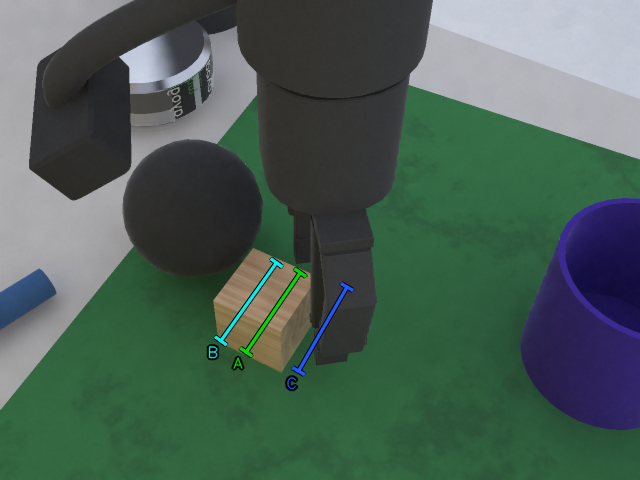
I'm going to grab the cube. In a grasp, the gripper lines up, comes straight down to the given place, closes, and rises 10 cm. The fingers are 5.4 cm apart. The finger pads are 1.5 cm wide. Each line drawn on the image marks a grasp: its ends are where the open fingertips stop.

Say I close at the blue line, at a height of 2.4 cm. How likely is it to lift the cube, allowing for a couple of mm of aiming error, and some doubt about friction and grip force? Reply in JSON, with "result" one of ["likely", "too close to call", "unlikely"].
{"result": "unlikely"}
